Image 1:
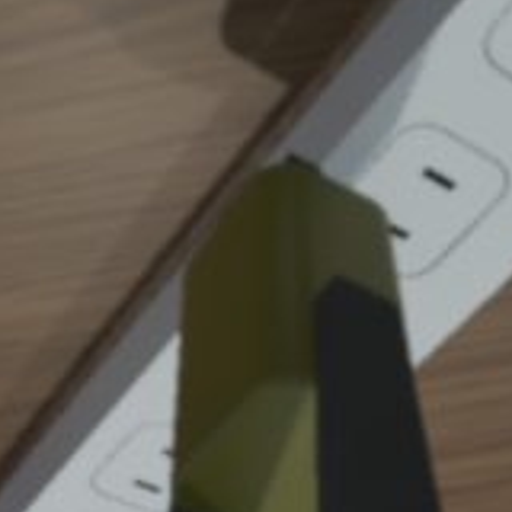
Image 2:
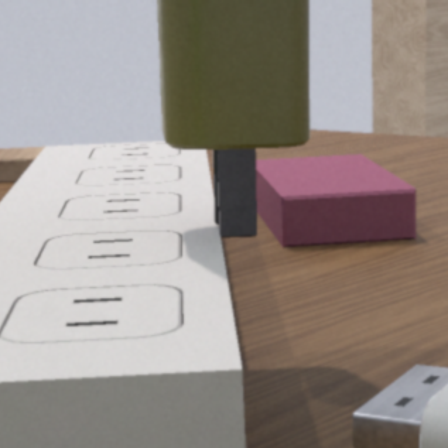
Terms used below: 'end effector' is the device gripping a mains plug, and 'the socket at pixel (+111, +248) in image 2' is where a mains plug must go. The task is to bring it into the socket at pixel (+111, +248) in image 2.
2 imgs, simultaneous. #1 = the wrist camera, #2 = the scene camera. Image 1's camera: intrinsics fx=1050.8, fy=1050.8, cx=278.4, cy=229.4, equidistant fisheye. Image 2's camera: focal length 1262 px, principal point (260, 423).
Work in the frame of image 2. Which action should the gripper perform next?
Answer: Roll the mains plug 2 degrees clockwise, as seen from its rear end. Shift the mains plug 21.2 mm left and 9.0 mm closer to the camera. Then push it straight in.
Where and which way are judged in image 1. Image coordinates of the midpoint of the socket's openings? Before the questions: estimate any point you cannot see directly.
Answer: (415, 204)
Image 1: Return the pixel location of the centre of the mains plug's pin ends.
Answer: (282, 189)
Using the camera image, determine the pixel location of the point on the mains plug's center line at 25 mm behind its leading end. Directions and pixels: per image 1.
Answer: (286, 290)
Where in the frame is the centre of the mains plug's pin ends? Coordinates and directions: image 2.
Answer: (235, 230)
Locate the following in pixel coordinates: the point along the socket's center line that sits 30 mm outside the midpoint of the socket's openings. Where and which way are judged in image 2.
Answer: (96, 60)
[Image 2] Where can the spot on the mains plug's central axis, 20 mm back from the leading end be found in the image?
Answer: (232, 112)
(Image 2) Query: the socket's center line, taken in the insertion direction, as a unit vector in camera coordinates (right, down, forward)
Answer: [0.04, 0.94, 0.33]
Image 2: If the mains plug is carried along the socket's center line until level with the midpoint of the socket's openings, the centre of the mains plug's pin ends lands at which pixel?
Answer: (235, 231)
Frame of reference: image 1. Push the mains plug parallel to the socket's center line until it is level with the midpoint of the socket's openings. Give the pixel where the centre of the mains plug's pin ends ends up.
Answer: (282, 188)
